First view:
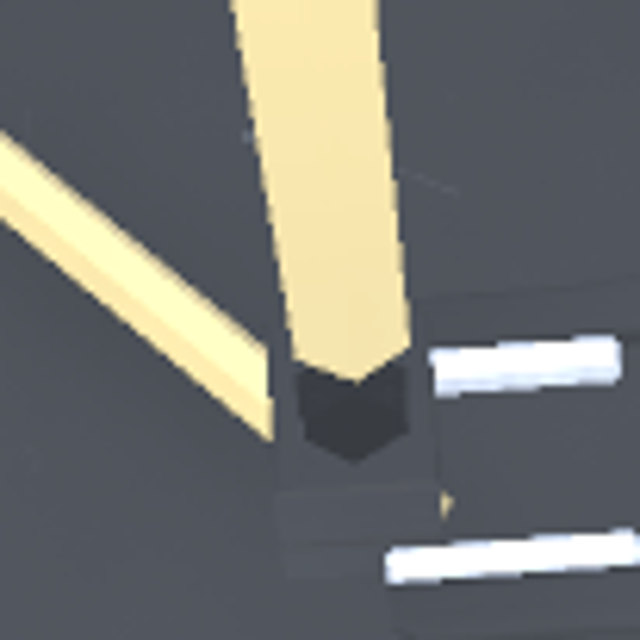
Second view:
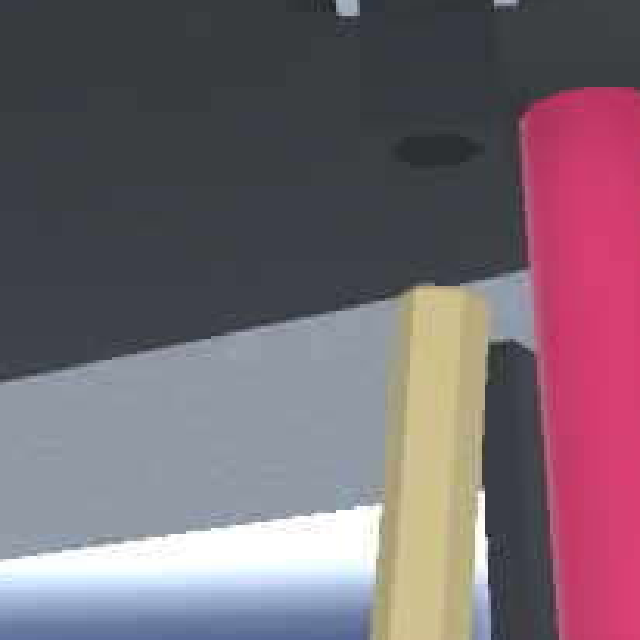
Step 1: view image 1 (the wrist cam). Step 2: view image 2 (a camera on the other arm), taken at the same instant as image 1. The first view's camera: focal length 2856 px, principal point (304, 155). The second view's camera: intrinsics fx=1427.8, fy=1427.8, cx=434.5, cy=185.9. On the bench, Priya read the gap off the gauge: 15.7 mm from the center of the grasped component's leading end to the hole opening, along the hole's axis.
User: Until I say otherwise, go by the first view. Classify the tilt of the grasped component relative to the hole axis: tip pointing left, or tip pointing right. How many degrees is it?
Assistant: right, 2 degrees

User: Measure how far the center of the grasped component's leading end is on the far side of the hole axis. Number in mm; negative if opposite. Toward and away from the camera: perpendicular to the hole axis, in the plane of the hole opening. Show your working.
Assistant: The first view: tip at (350, 327), hole at (352, 402)
The second view: tip at (443, 294), hole at (435, 150)
Let g be the gap along the axis, d the offset away from the first view's camera, and s the offset to the right in the first view
s ≈ 0.2 mm
In the first view it looks 5.3 mm out along the axis: 0.34 g + 0.94 d = 5.3
In the second view it looks 14.4 mm out along the axis: 0.92 g + 0.01 d - 0.39 s = 14.4
Solving: g = 15.7 mm, d = -0.1 mm
Answer: -0.1

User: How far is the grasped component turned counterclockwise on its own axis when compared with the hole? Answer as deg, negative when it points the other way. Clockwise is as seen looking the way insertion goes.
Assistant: +3

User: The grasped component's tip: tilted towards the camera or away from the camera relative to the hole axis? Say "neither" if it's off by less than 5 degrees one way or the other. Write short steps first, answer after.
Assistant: Tip at (350, 327)
30 mm back along its center line: (318, 99)
If it were straight, that would be at (337, 149)
The difference has a component of 52.0 px away from the camera
At about 14.61 px/mm, that's 52.0 / 14.61 = 3.6 mm
Its back end leans asin(3.6 / 30) = 7° that way, so its tip points towards the camera
Answer: towards
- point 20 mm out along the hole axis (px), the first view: (345, 304)
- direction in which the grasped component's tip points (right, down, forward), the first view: [0.08, 0.52, 0.85]
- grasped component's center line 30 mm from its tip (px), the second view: (422, 607)
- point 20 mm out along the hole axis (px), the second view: (445, 337)
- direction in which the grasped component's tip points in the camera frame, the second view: [0.07, -0.94, 0.33]
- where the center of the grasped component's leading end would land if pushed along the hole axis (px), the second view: (435, 149)
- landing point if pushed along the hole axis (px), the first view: (355, 402)
